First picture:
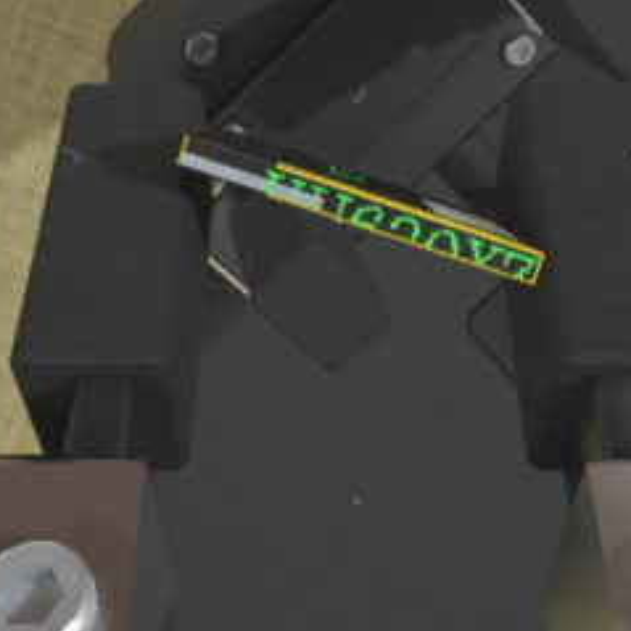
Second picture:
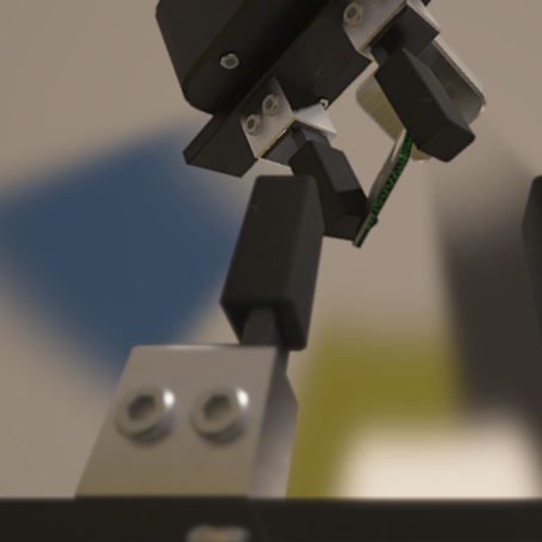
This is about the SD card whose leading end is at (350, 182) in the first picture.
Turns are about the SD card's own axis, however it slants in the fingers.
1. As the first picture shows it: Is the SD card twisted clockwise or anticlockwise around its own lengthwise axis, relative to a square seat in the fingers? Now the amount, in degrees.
Clockwise, 19 deg

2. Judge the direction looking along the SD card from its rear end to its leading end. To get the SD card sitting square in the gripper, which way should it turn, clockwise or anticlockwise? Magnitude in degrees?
Anticlockwise, 19 deg

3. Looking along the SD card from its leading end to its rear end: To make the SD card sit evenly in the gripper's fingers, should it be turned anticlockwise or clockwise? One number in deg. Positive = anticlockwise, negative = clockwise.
-19

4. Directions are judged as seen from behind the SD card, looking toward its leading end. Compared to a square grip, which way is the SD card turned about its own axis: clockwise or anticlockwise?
Clockwise
